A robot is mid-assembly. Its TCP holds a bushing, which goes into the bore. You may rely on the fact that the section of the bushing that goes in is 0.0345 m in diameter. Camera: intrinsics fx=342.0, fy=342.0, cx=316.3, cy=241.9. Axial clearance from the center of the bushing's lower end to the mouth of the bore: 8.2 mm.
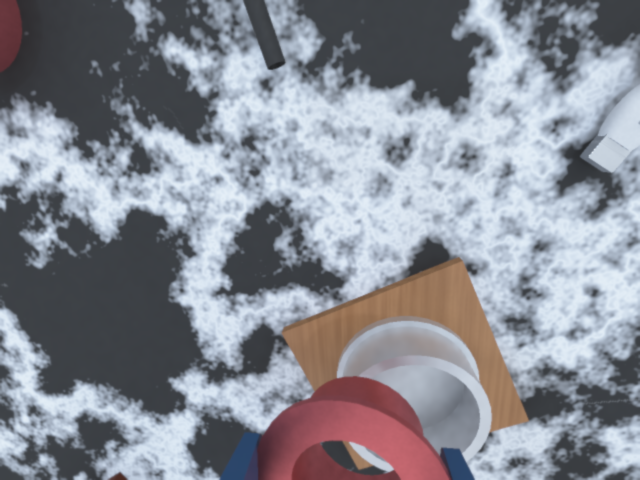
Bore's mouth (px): (414, 419)
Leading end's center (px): (360, 432)
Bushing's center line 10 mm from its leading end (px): (355, 459)
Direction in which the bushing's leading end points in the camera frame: [0.27, -0.16, 0.95]
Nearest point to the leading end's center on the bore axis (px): (419, 441)
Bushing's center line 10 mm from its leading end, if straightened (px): (361, 463)
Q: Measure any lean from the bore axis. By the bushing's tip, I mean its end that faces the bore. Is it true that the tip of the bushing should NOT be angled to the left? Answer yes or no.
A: no
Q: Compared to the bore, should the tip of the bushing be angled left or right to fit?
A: Left.
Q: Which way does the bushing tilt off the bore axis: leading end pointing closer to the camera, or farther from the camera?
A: Farther
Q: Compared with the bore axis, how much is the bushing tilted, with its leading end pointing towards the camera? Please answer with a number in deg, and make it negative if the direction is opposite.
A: -7.7
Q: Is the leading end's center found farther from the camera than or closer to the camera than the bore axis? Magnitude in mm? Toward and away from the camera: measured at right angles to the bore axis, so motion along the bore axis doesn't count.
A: 4.0 mm closer
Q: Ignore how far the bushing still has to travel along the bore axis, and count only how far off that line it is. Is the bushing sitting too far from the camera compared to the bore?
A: No
